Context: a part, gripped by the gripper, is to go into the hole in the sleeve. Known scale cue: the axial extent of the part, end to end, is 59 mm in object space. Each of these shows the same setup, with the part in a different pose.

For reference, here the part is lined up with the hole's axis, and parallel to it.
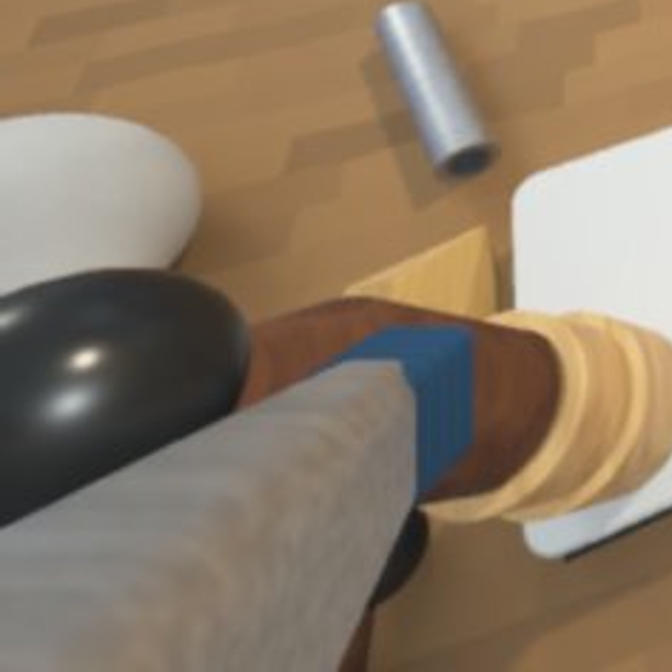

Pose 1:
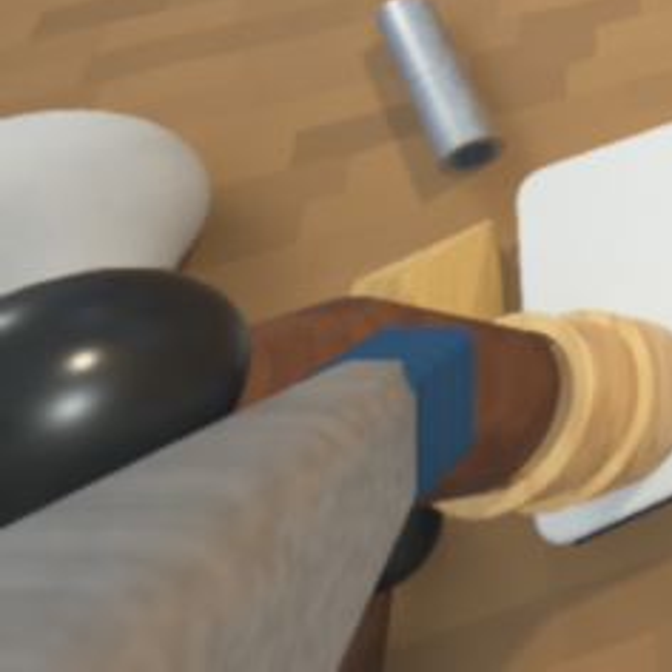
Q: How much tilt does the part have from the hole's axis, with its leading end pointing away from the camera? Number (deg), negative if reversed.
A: 0

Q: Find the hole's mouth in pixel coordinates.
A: [502, 408]

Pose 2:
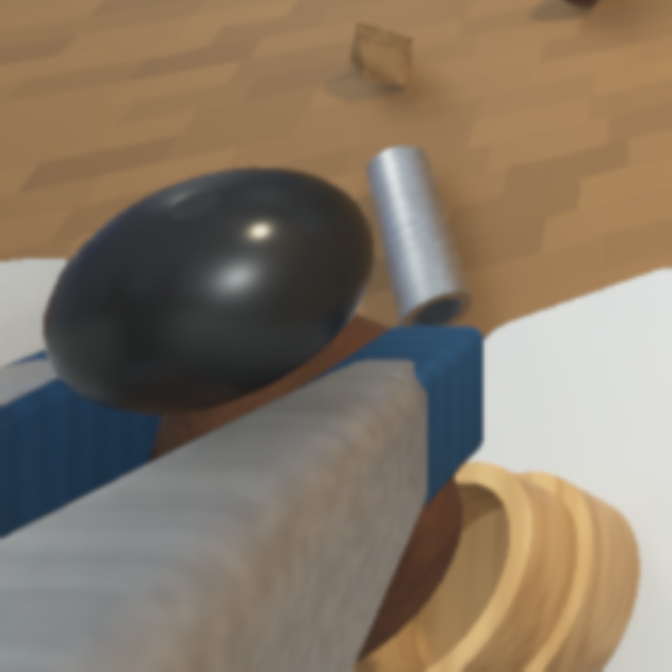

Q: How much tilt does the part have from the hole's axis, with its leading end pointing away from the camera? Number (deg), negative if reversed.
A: 11

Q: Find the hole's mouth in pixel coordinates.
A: [429, 574]

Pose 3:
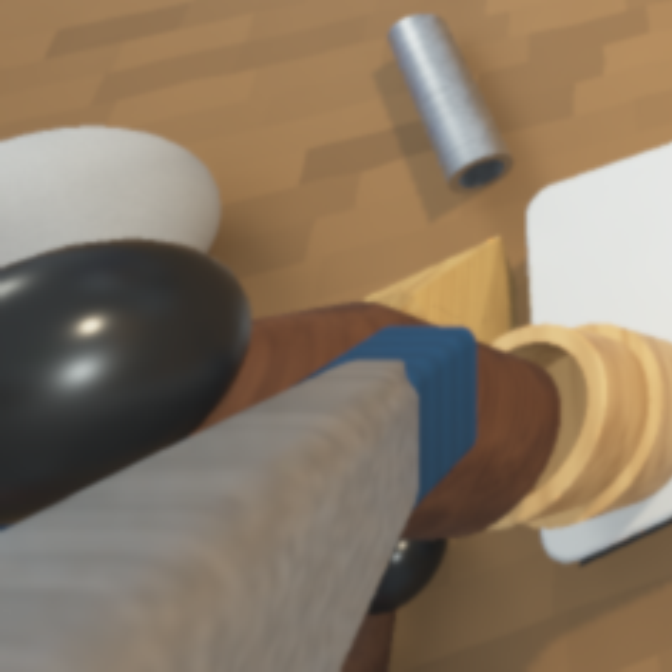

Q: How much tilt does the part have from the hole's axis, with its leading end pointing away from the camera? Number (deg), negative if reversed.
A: -3

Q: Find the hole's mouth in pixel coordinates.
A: [517, 419]

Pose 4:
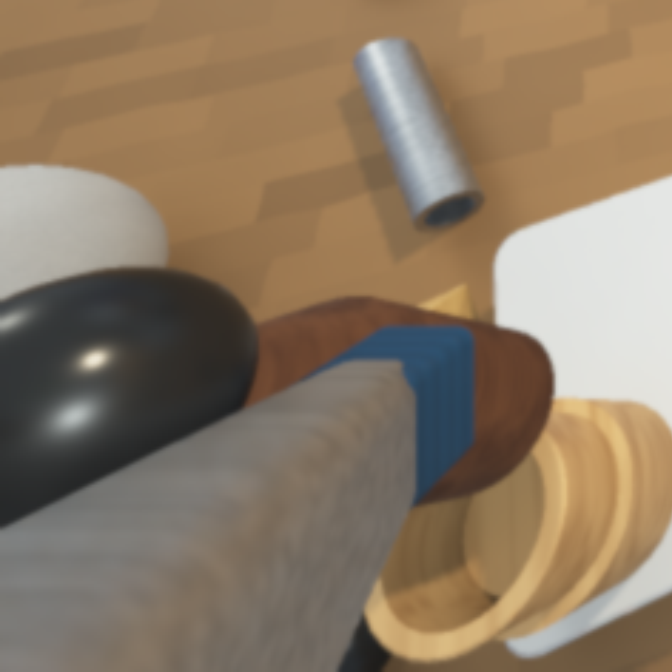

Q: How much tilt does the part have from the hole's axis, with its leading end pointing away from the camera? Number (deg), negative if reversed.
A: 1

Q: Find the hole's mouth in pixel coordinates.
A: [465, 527]

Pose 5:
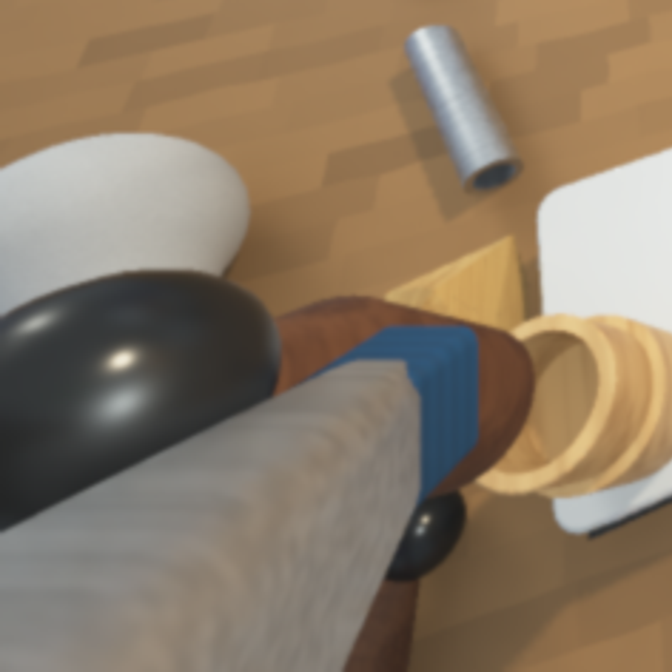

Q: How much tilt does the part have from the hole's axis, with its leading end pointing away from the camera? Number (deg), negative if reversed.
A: 7

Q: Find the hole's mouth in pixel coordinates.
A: [536, 398]

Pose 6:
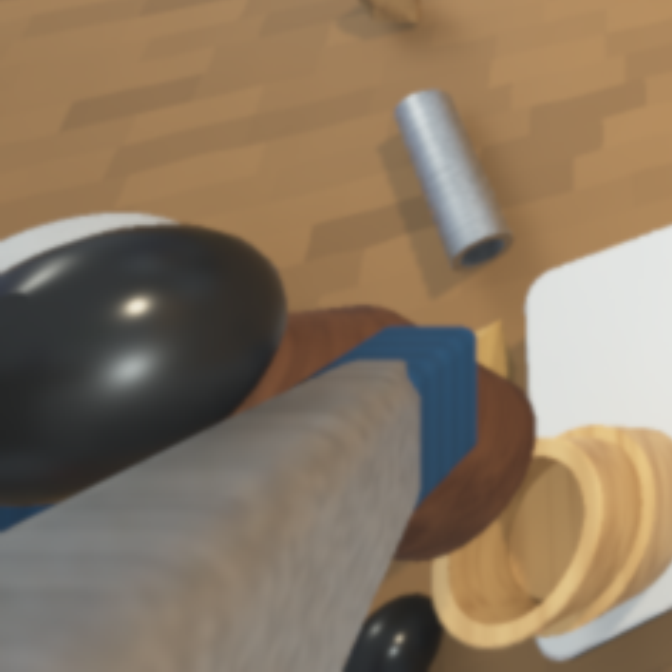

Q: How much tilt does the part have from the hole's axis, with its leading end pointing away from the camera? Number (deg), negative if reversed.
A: 4

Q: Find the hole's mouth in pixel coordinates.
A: [517, 535]

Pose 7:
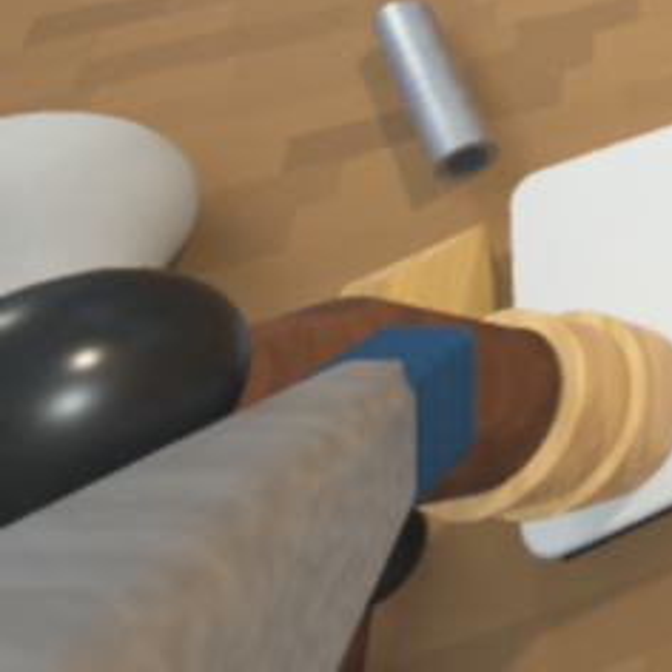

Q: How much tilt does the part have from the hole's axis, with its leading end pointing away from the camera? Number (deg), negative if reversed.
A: 0

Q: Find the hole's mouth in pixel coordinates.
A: [490, 406]
